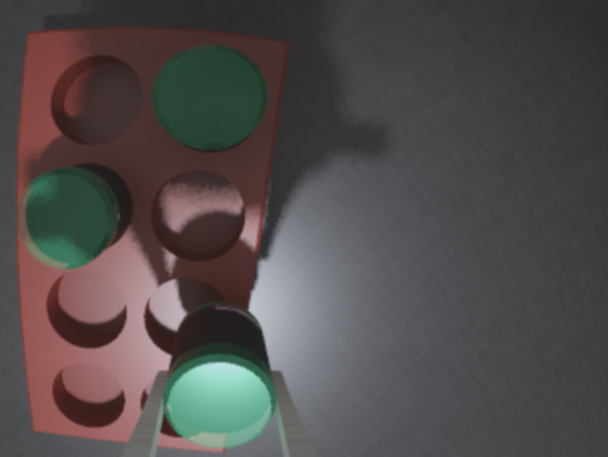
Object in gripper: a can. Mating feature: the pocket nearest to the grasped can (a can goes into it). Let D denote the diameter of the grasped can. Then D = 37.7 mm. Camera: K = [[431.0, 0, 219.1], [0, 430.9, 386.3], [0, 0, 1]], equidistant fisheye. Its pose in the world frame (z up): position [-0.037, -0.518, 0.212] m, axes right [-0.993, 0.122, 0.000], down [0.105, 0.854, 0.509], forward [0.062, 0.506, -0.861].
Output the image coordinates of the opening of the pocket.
(186, 319)
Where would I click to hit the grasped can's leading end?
(219, 340)
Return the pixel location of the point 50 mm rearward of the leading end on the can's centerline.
(219, 407)
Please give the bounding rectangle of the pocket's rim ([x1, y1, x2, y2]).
[143, 278, 230, 358]
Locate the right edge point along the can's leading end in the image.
(258, 344)
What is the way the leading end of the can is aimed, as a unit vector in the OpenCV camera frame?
[0.00, -0.53, 0.85]
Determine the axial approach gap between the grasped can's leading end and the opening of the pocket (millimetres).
12.5 mm
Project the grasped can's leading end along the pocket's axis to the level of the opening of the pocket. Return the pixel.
(219, 329)
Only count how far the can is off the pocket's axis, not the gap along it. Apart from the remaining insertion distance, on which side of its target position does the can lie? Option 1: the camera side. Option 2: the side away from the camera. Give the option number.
2
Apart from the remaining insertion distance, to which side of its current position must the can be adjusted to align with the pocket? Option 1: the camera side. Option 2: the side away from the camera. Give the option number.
1
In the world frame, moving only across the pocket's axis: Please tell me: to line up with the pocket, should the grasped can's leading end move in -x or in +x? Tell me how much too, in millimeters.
+x, 14.1 mm
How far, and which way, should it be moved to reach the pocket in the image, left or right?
15.1 mm left
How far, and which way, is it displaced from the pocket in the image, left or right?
15.1 mm right
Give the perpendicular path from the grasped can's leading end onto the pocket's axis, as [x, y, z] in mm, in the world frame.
[14.1, -6.3, 0.0]
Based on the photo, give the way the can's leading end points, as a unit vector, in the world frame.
[-0.01, -0.03, -1.00]
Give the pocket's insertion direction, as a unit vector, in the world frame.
[0.00, 0.00, -1.00]
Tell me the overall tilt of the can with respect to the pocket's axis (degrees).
1.7 degrees
